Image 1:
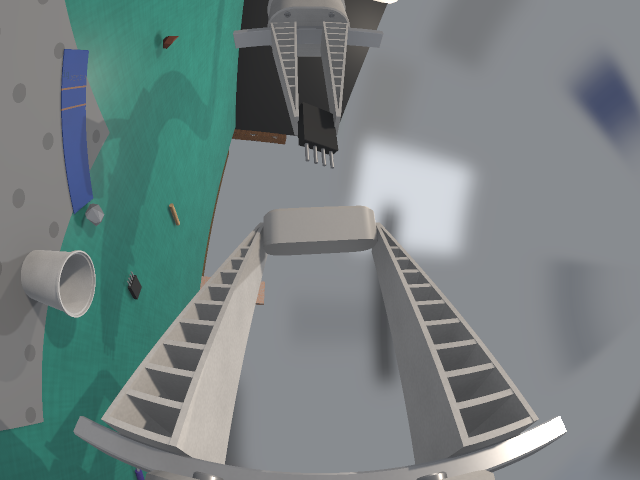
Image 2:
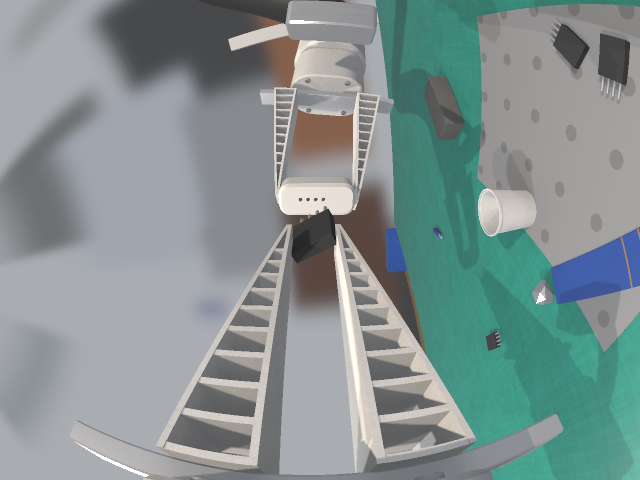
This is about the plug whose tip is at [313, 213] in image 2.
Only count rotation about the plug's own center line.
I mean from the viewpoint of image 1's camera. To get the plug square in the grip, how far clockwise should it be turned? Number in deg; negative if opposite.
-29.7
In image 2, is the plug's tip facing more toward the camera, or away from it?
away
